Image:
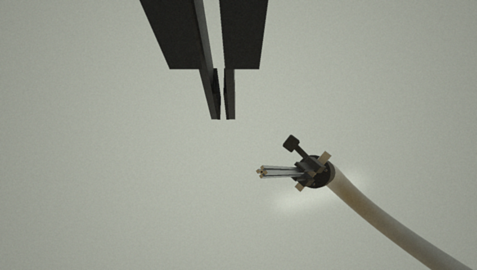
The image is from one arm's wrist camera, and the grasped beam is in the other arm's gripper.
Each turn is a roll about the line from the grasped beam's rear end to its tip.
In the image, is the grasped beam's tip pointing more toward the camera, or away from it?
Toward
